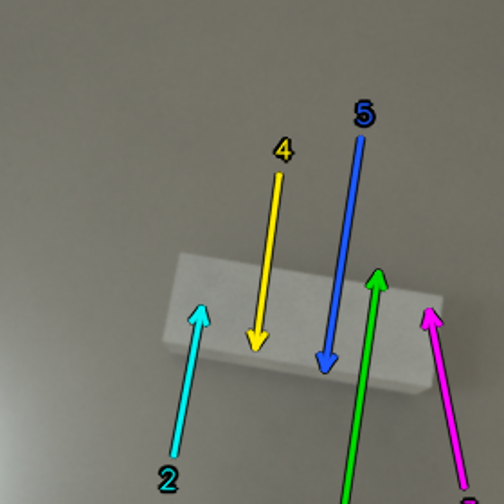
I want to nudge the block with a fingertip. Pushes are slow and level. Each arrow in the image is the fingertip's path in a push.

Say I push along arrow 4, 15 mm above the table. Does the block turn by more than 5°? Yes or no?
Yes
